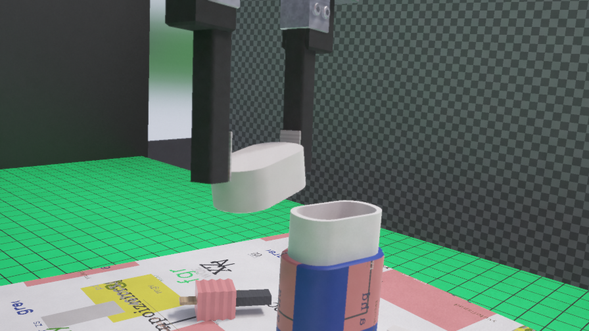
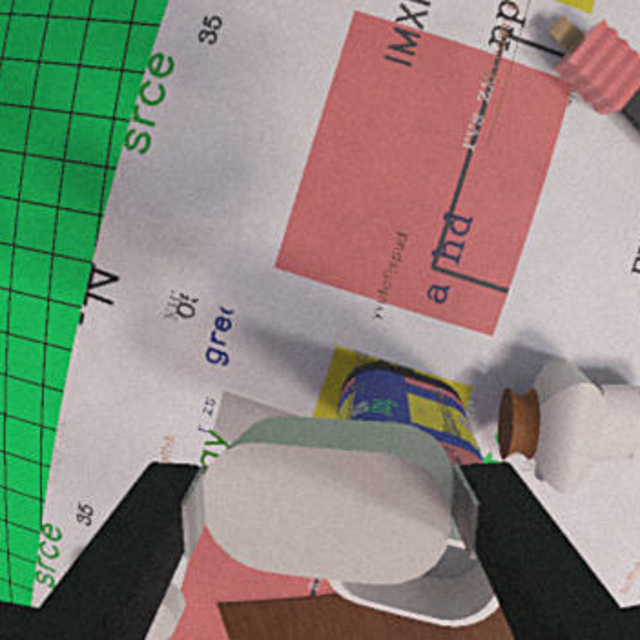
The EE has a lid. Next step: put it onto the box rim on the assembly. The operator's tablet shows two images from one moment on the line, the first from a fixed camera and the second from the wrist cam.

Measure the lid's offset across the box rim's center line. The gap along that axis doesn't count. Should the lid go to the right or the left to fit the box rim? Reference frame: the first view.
It should go to the right.
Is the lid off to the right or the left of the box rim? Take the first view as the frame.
It's off to the left.
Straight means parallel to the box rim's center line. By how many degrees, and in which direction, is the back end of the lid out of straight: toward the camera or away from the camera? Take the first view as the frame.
5°, toward the camera
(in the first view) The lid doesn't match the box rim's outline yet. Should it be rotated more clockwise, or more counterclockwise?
It should be rotated more clockwise.
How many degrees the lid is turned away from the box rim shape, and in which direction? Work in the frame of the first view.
19° counterclockwise
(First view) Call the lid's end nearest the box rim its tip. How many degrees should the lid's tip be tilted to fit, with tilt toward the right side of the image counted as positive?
-7°
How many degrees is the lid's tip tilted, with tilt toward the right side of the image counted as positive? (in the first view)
7°
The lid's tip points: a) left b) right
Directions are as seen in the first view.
b
